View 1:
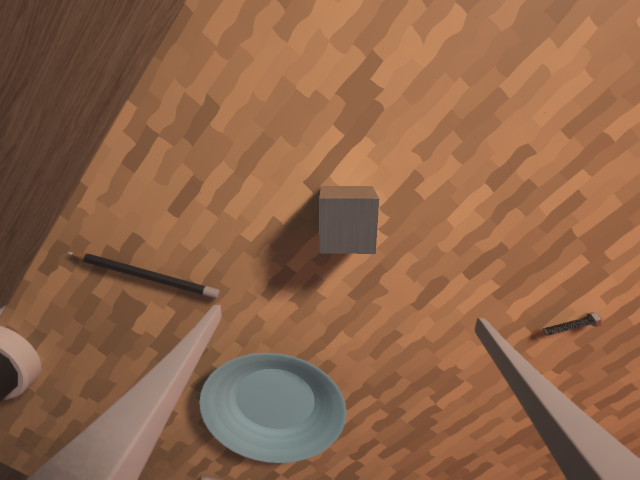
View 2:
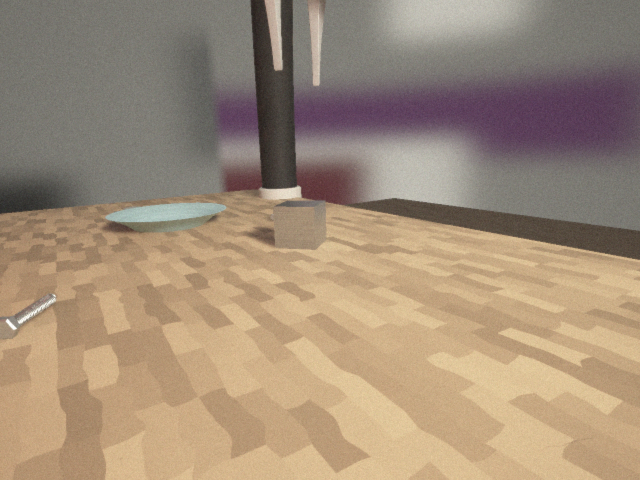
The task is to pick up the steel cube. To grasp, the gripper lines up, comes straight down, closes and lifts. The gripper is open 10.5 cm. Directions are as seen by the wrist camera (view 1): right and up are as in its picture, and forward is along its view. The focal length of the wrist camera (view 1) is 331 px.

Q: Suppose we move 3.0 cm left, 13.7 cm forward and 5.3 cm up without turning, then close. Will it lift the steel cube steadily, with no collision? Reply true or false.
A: false
